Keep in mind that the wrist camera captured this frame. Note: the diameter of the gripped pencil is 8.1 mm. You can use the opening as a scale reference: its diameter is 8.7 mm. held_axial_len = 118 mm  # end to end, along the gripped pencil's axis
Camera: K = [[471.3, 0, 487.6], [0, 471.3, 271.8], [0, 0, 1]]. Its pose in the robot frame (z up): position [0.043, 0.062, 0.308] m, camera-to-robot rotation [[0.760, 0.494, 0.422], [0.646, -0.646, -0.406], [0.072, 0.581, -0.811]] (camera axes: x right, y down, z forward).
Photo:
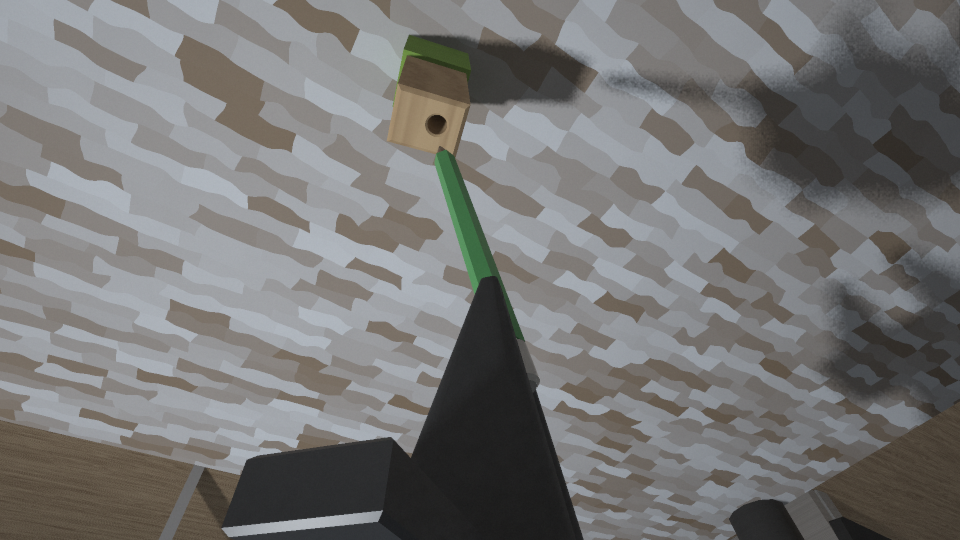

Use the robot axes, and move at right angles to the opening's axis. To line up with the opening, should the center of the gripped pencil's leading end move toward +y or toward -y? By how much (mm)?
0.0 mm
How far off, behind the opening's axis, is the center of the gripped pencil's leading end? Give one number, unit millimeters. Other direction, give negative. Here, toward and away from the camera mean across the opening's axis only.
1.0
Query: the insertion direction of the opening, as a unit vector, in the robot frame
[0.00, 0.00, -1.00]
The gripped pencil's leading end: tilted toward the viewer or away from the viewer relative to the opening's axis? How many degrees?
Toward, 4 degrees
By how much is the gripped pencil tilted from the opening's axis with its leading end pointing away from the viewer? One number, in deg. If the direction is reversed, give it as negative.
-4
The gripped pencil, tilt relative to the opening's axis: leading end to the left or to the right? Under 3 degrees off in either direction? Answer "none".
Left
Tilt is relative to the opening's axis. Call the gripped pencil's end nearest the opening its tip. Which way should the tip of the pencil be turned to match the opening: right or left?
Right
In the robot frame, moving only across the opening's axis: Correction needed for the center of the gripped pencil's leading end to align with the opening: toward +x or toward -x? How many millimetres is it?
-x, 1.8 mm
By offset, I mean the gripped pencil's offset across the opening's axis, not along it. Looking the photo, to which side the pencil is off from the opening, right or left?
Right
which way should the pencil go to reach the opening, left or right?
left
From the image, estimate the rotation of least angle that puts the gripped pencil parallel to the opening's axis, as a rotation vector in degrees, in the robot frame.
[2, -10, 0]
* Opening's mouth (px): (437, 125)
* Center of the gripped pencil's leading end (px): (439, 146)
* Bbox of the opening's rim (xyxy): [427, 115, 447, 135]
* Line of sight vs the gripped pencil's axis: 26 degrees
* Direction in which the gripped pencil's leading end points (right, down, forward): [-0.23, -0.63, 0.74]
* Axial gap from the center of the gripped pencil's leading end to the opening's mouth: 22.7 mm
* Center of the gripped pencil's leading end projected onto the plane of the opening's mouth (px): (440, 128)
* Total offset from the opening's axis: 1.8 mm
